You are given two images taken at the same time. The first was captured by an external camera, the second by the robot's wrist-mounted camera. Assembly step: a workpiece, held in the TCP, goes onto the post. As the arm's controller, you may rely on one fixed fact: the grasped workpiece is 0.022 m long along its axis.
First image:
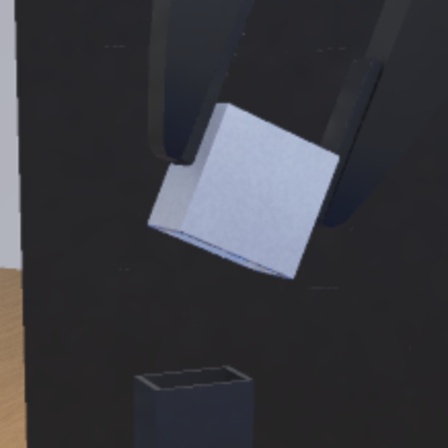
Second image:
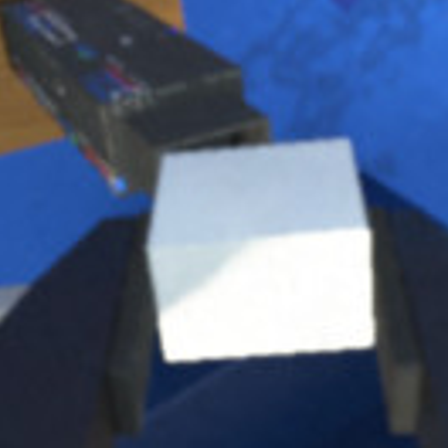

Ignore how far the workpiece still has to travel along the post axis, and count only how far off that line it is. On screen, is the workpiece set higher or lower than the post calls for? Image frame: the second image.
higher
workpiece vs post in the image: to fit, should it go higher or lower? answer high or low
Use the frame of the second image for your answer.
low
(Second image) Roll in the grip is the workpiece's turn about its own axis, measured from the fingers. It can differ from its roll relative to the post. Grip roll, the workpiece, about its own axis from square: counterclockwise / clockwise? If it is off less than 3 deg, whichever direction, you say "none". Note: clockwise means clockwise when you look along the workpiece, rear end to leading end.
counterclockwise
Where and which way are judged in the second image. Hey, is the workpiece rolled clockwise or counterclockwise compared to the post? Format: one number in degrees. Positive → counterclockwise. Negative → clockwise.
-1
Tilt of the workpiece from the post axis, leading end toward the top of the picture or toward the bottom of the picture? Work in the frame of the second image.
up
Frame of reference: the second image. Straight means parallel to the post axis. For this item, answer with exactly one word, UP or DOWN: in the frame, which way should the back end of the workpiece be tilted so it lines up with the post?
UP
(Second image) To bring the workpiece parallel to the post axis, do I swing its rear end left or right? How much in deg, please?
right, 23 deg
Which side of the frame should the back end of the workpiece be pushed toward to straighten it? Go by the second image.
Right
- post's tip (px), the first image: (193, 378)
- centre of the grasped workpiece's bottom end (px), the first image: (219, 252)
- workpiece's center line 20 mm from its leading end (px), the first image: (260, 143)
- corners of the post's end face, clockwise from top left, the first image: (134, 376), (228, 366), (253, 379), (156, 390)
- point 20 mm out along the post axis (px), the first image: (194, 267)
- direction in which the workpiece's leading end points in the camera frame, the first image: [-0.36, 0.93, 0.02]
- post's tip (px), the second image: (217, 165)
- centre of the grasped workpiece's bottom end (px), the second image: (260, 198)
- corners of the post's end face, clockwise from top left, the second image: (153, 149), (270, 117), (277, 180), (165, 214)
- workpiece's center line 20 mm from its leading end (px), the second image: (262, 285)
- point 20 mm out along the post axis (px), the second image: (273, 214)
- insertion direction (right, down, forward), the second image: [-0.37, -0.40, 0.84]
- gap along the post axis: 23 mm
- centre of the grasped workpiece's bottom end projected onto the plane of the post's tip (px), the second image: (196, 143)
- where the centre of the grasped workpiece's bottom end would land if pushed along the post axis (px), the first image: (218, 382)
